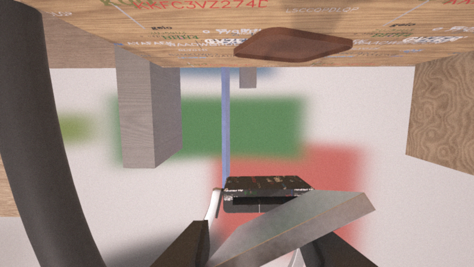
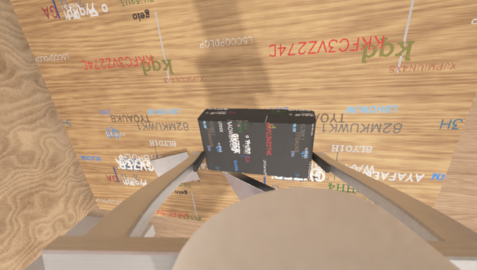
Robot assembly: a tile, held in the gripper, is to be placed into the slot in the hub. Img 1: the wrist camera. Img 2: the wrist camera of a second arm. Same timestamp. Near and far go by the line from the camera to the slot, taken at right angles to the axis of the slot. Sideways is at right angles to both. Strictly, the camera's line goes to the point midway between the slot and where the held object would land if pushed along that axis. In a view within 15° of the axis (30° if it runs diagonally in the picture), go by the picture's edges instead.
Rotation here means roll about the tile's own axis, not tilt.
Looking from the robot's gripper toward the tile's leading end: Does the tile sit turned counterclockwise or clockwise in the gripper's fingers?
counterclockwise
